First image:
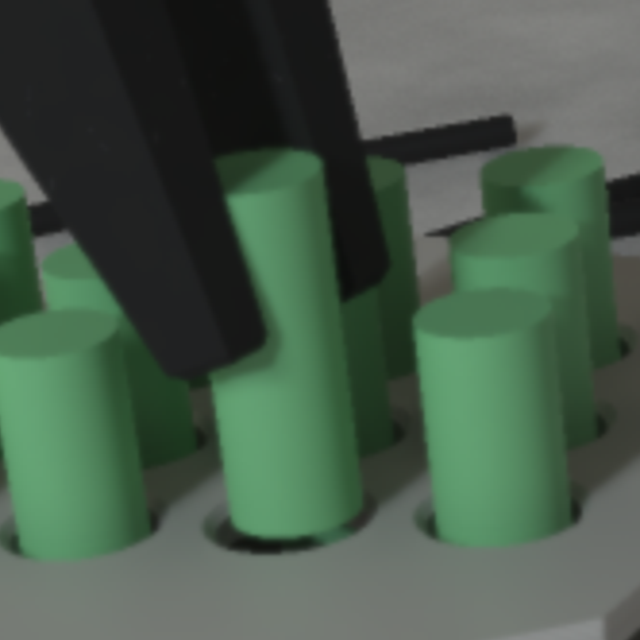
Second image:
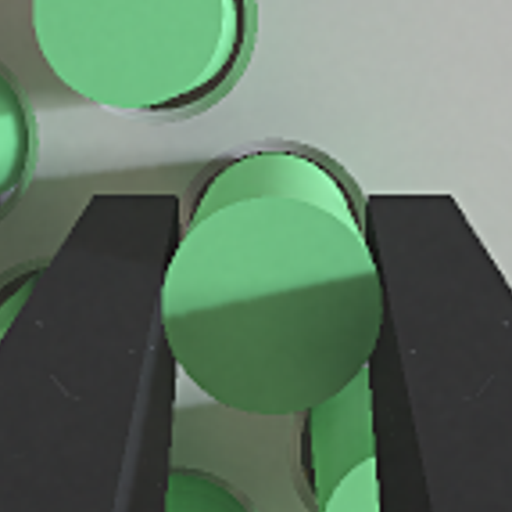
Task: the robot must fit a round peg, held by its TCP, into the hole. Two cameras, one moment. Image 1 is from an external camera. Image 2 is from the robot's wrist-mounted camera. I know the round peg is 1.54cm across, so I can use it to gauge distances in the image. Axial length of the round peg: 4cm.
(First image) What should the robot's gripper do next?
It's lined up and straight, so slide it straight in.
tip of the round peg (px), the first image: [296, 509]
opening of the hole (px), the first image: [290, 516]
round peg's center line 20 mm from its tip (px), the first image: [275, 345]
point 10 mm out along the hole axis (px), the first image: [279, 436]
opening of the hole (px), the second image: [273, 241]
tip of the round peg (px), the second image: [273, 230]
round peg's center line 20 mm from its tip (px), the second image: [272, 261]
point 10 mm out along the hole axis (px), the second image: [273, 256]
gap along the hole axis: 1 mm
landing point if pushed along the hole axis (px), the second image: [273, 228]
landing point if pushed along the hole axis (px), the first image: [298, 518]
